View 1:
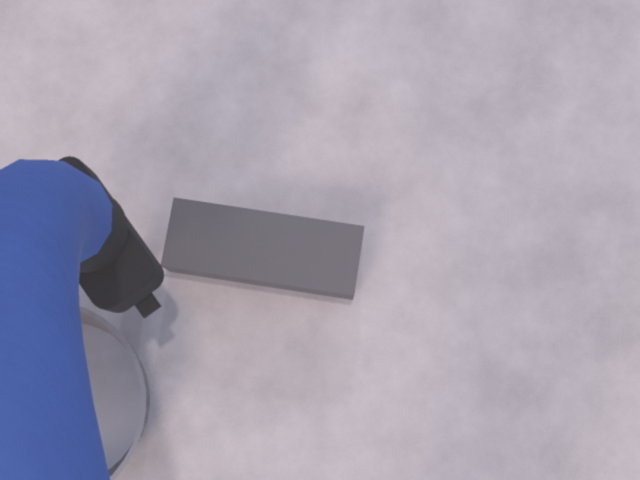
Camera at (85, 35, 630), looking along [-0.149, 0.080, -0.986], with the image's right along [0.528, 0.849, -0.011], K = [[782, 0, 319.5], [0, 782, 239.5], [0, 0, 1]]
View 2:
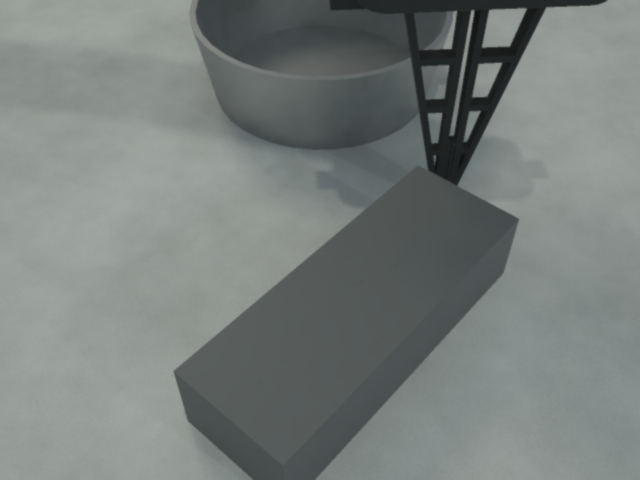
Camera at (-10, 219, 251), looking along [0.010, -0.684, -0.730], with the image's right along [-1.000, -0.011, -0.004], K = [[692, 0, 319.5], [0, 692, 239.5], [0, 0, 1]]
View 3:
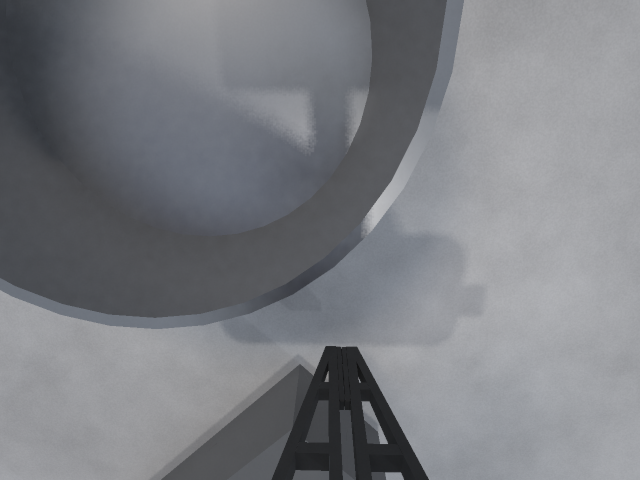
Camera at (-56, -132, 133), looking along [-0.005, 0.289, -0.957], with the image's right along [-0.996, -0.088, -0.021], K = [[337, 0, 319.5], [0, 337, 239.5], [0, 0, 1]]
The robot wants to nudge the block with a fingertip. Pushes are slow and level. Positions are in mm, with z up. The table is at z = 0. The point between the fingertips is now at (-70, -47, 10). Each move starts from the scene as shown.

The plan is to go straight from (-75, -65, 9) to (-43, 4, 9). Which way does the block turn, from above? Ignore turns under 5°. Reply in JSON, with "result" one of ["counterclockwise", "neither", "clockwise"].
{"result": "neither"}

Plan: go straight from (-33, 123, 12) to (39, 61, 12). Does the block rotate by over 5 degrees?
Yes.

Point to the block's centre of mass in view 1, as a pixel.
(264, 249)

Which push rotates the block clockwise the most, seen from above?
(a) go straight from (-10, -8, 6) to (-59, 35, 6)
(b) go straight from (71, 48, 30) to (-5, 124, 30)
(a)

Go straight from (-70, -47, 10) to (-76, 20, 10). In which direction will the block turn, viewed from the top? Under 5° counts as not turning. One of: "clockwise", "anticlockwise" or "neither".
clockwise

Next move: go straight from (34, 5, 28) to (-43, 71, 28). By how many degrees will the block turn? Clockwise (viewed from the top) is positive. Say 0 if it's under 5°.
-30

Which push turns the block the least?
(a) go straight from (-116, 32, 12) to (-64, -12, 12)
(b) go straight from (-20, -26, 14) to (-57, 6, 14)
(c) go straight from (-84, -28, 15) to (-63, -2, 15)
(c)

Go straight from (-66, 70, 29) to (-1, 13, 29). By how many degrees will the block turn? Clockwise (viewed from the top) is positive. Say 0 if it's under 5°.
-29

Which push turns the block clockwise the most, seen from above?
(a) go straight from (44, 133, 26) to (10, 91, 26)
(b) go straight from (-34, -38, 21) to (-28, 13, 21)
(b)
